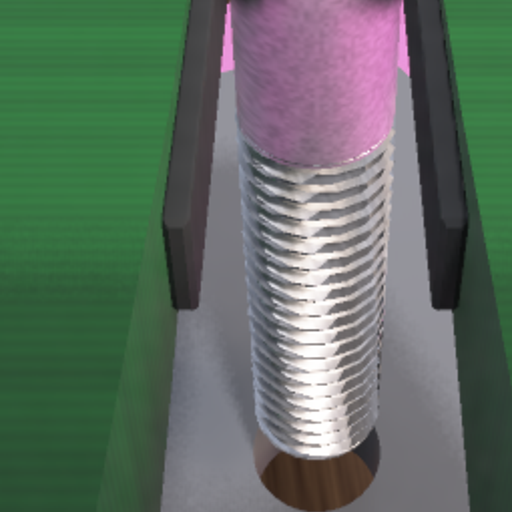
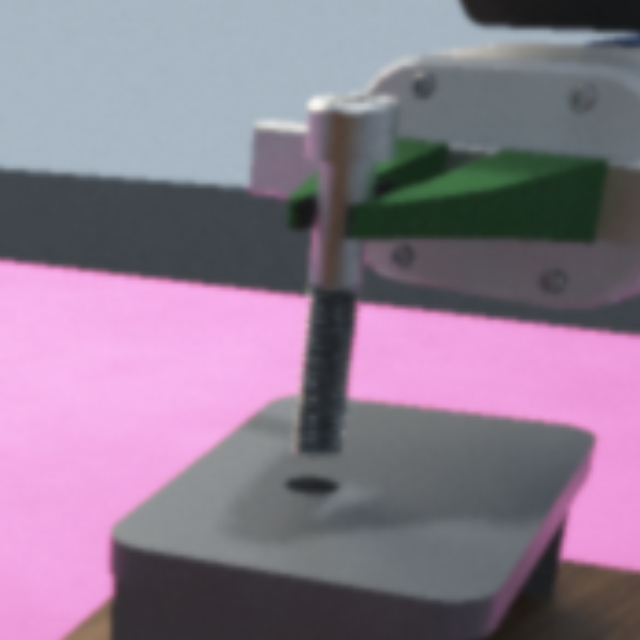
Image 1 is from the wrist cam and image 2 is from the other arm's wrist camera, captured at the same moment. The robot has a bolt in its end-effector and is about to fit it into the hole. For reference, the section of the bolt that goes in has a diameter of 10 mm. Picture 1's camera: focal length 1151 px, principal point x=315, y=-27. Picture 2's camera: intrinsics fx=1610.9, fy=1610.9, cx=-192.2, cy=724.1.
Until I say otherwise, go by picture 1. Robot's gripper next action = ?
It's lined up and straight, so slide it straight in.
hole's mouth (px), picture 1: x=316, y=449
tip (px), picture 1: x=316, y=403
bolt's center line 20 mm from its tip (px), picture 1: x=316, y=240
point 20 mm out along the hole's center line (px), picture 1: x=317, y=301
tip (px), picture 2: x=316, y=450
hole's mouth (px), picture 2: x=312, y=485
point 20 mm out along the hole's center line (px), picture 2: x=323, y=385
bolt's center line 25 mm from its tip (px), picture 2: x=330, y=322
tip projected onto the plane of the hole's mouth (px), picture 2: x=313, y=485
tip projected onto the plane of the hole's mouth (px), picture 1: x=316, y=451
